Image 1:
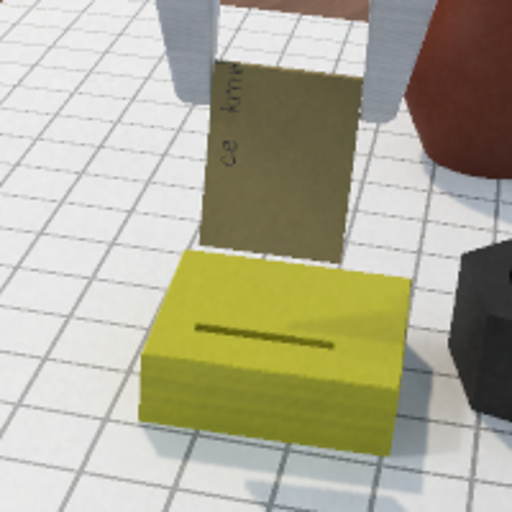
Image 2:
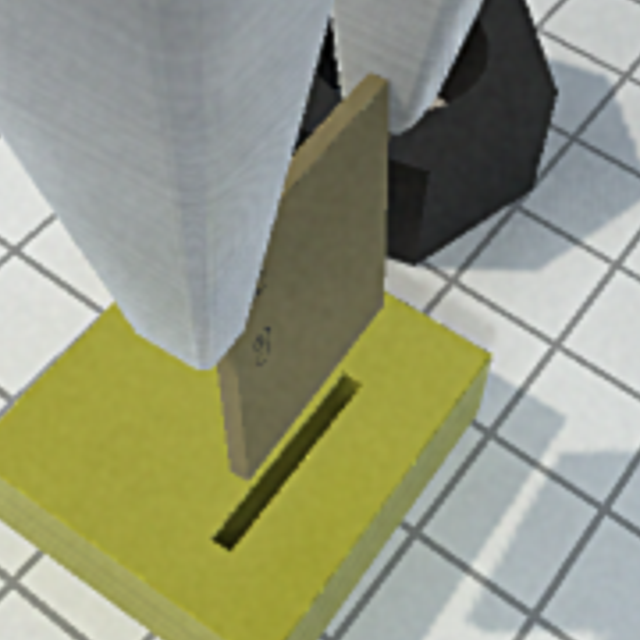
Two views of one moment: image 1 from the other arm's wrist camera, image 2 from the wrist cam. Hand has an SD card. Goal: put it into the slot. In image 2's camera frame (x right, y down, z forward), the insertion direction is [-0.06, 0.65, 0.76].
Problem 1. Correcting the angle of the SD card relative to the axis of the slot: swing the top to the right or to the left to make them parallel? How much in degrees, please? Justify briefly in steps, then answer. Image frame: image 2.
Bottom at (311, 385)
30 mm back along its center line: (302, 177)
If it were straight, that would be at (324, 194)
The difference has a component of 22.6 px to the left
At about 12.3 px/mm, that's 22.6 / 12.3 = 1.8 mm
Its top leans asin(1.8 / 30) = 3° that way, so its bottom points to the right
Final answer: Right, 3°

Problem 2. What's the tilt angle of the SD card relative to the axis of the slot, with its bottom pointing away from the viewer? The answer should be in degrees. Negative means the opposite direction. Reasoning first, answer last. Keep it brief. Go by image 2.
If it were straight, the SD card would be seen about 30° from end-on
It's seen about 34° from end-on
Its top leans 34 - 30 = 4° away from the viewer, so its bottom points toward the viewer
Final answer: -4

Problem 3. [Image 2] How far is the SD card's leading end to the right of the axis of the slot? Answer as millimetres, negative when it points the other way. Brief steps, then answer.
Bottom at (311, 385), slot at (290, 457)
Gap along the axis ≈ 17.3 mm
Pushed straight in, it lands at (305, 468)
Its miss has a component of 15.3 px to the right
Scale that way ≈ 9.29 px/mm
Offset = 15.3 / 9.29 = 1.6 mm
Final answer: 1.6

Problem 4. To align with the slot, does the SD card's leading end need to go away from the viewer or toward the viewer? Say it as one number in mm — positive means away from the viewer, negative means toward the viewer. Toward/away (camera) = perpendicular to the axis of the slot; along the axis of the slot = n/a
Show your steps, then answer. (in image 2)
Image 2: bottom at (311, 385), slot at (290, 457)
Image 1: bottom at (270, 253), slot at (264, 335)
Let g be the gap along the axis, d the offset away from image 2's camera, and s the offset to the right in image 2
s ≈ 1.7 mm
In image 2 it looks 6.9 mm out along the axis: 0.46 g + 0.89 d - 0.01 s = 6.9
In image 1 it looks 13.9 mm out along the axis: 0.86 g + 0.23 d - 0.46 s = 13.9
Solving: g = 17.4 mm, d = -1.2 mm
Final answer: 1.2
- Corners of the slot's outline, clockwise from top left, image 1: (197, 323), (334, 341), (333, 348), (195, 330)
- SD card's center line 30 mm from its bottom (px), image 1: (287, 81)
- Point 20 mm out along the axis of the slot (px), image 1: (273, 233)
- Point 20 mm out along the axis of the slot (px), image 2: (295, 359)
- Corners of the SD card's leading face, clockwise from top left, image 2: (366, 297), (384, 306), (248, 483), (230, 472)
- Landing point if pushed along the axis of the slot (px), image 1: (262, 341)
